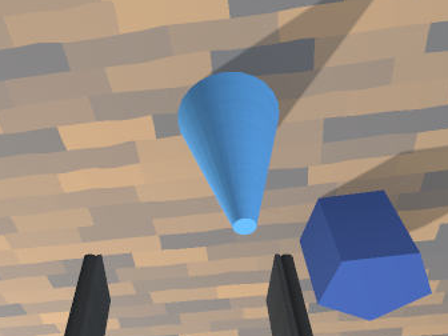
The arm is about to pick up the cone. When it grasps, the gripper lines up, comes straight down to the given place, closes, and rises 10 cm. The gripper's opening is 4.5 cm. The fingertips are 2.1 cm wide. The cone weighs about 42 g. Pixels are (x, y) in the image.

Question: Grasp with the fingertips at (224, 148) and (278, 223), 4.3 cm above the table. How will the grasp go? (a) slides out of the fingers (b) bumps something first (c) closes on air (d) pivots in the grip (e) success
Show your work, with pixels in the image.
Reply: Way in: clear.
The fingers overlap it by 2.4 cm from their tips.
Width at the pads: 2.1 cm
Once gripped, the pads press on it about 15° from head-on.
Weight: about 42 g
Center of mass: (232, 143), 0.1 cm horizontally from the middle of where it's gripped
The pads can hold that.
Answer: e
